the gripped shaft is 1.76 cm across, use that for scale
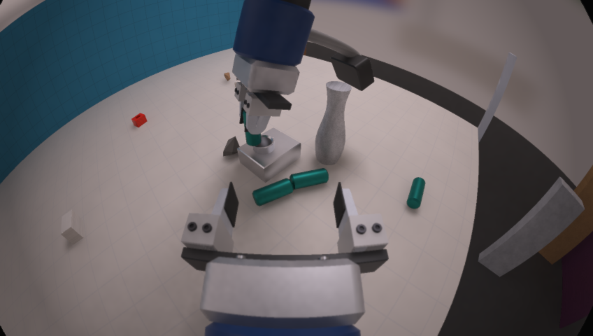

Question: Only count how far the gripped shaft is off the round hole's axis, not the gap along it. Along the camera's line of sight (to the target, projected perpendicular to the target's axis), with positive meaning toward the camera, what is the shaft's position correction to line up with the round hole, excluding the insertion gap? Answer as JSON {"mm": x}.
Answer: {"mm": -3}
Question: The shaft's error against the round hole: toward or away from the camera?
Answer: Toward
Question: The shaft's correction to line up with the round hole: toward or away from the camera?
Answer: Away
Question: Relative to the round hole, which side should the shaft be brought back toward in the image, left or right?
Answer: Right
